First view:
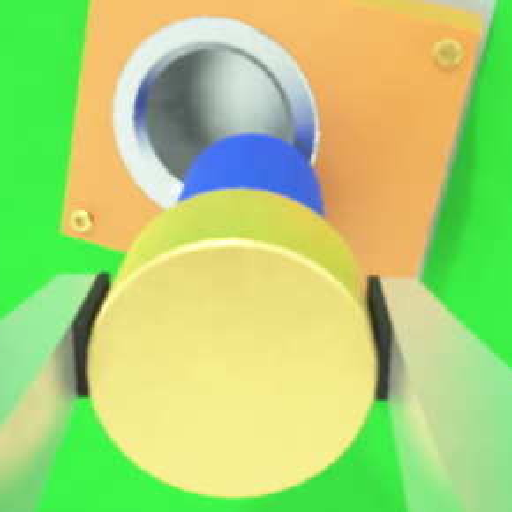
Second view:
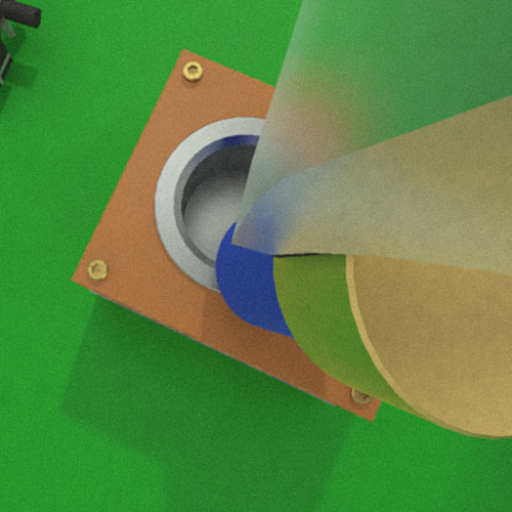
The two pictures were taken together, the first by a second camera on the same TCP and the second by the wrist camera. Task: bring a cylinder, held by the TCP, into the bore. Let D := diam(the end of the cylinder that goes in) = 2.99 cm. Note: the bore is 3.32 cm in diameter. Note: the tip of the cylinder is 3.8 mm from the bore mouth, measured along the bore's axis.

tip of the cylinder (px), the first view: (251, 200)
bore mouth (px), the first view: (211, 125)
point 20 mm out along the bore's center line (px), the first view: (176, 150)
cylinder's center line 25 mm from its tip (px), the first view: (246, 249)
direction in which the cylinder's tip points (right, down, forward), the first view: [-0.01, -0.24, 0.97]
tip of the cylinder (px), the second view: (274, 267)
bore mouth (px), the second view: (245, 204)
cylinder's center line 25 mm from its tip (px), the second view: (326, 266)
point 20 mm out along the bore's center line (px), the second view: (254, 182)
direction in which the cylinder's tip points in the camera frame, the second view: [-0.20, 0.03, 0.98]
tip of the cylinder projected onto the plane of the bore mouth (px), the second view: (272, 269)
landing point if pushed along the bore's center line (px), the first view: (256, 194)
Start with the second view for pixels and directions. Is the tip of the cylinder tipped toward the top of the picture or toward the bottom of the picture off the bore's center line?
up
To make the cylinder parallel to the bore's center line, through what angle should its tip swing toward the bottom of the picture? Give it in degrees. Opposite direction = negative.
5
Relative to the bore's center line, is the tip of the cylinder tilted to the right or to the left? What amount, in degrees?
left, 14 degrees
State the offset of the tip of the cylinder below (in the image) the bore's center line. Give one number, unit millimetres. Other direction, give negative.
16.9
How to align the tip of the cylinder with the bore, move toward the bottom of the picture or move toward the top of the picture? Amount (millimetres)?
up, 16.9 mm
